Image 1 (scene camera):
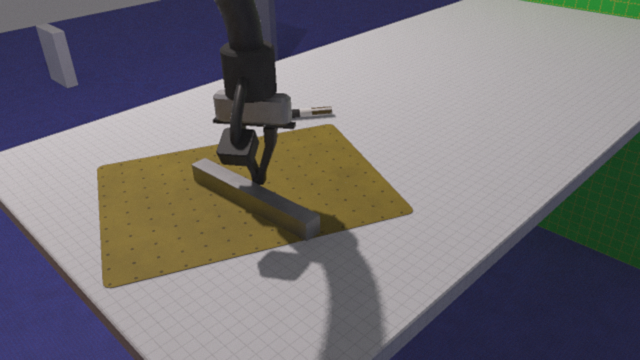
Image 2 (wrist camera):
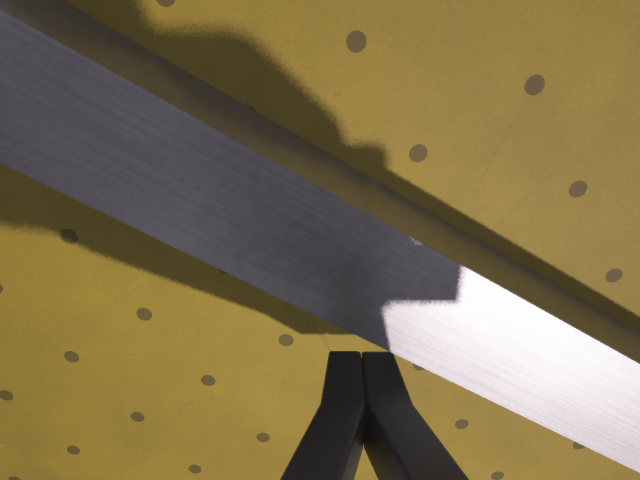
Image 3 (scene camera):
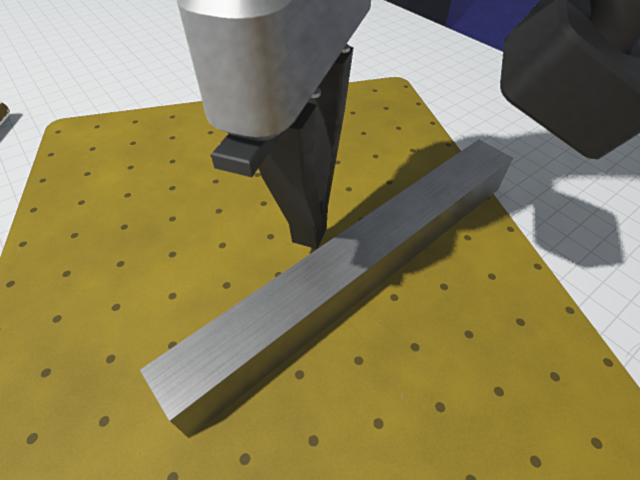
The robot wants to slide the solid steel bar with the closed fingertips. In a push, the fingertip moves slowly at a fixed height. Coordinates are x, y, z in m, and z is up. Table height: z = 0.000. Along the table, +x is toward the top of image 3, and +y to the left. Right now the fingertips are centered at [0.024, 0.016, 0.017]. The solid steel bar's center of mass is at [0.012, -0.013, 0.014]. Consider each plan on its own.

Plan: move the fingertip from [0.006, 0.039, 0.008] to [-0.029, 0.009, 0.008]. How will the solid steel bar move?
It slides, and turns counterclockwise by about 20° (seen from above).

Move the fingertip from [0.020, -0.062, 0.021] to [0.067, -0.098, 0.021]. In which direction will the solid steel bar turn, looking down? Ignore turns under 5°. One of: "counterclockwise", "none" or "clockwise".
none

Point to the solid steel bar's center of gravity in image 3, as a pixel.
[364, 257]

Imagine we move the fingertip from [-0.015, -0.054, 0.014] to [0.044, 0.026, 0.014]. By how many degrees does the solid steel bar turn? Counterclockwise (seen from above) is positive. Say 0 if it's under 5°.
30

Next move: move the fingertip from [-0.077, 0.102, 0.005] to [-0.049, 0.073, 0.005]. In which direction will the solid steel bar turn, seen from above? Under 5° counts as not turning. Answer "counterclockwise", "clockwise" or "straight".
straight

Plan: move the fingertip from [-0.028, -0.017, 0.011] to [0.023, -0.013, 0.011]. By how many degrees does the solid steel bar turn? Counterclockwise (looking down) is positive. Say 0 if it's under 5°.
0
